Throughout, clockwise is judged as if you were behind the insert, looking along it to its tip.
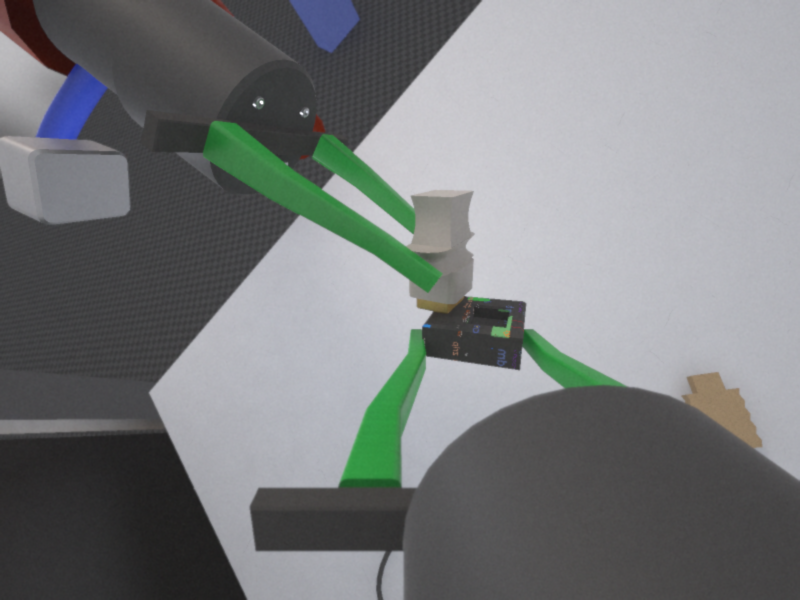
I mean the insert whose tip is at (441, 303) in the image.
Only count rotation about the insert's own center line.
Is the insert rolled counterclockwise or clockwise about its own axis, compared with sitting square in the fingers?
clockwise

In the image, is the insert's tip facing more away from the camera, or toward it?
away
